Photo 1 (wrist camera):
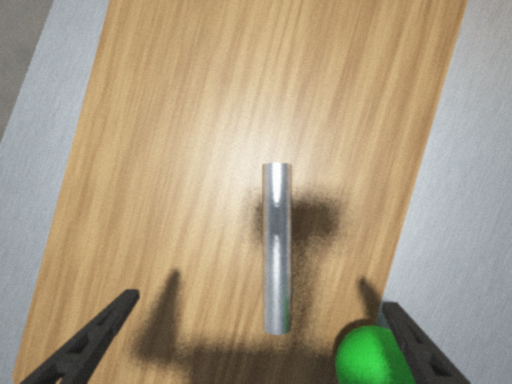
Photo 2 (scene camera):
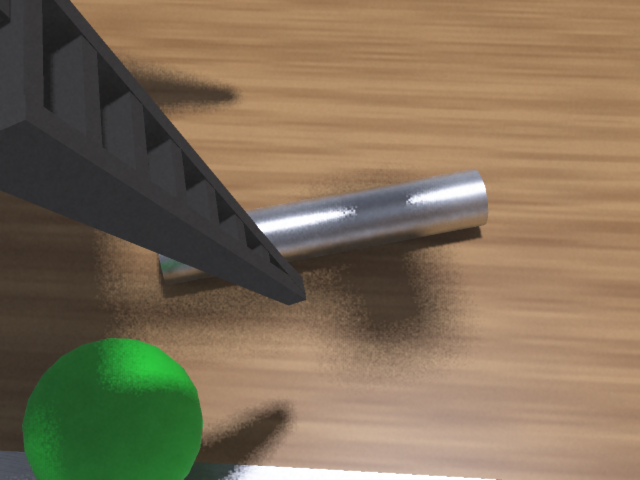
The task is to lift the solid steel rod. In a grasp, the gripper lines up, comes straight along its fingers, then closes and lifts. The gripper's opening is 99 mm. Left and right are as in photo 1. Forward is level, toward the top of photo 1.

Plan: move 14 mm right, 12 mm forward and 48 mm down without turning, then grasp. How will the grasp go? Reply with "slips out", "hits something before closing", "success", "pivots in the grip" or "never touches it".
success
